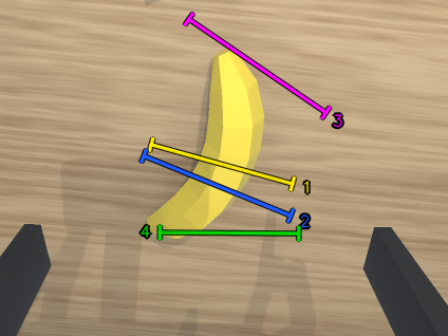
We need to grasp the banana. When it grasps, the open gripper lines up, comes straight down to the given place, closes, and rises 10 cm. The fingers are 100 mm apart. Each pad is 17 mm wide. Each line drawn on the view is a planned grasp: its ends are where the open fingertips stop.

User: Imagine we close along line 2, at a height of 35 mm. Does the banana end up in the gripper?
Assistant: No
